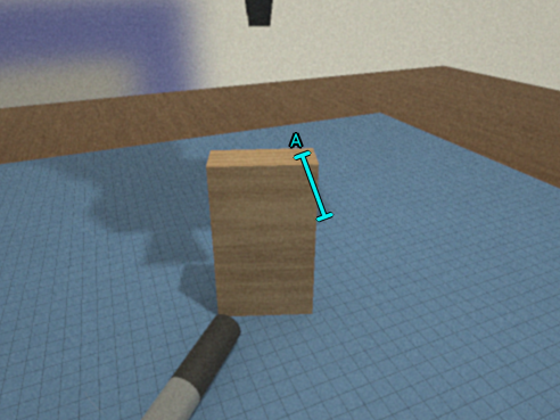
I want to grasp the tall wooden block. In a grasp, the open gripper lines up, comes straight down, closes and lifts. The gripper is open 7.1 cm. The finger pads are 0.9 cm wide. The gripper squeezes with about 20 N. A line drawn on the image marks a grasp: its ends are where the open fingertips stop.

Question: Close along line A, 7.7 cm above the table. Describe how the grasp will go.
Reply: It's held firmly, and lifts cleanly.
